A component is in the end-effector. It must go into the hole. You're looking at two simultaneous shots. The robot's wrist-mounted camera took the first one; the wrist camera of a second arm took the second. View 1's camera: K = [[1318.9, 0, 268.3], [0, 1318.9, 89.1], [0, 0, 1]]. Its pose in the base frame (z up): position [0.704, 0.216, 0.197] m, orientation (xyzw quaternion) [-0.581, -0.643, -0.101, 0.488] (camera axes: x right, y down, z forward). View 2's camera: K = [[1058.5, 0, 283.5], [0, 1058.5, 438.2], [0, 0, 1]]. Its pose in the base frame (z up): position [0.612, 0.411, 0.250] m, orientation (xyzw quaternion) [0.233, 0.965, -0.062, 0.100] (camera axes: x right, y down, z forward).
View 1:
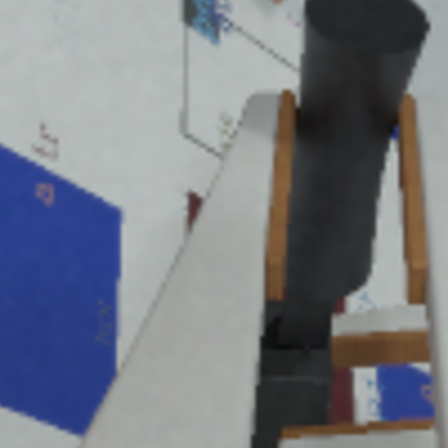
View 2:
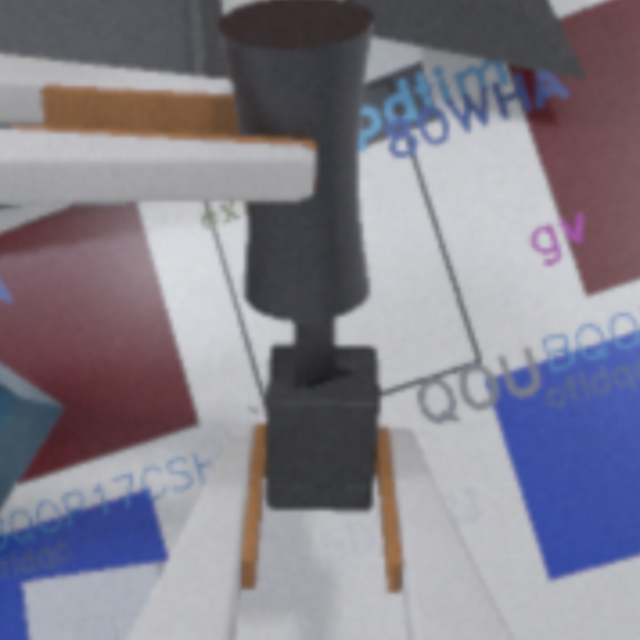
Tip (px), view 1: (300, 337)
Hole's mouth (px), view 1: (277, 337)
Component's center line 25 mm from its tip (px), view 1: (325, 212)
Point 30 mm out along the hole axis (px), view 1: (287, 180)
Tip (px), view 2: (309, 373)
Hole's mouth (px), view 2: (323, 372)
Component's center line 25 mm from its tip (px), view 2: (304, 244)
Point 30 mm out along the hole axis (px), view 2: (329, 209)
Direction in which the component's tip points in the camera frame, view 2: [0.05, 0.72, 0.69]
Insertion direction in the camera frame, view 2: [-0.01, 0.78, 0.63]
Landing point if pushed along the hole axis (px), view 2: (309, 383)
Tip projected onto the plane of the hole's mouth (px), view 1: (299, 348)
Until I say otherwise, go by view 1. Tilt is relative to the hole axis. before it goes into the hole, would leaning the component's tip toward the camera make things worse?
no
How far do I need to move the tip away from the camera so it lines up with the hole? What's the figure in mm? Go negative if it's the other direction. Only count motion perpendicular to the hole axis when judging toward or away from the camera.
2
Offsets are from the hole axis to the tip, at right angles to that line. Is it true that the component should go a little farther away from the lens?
Yes
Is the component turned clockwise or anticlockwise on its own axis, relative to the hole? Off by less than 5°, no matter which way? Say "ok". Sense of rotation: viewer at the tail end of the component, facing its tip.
ok
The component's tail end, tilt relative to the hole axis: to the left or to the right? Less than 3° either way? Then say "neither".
Right
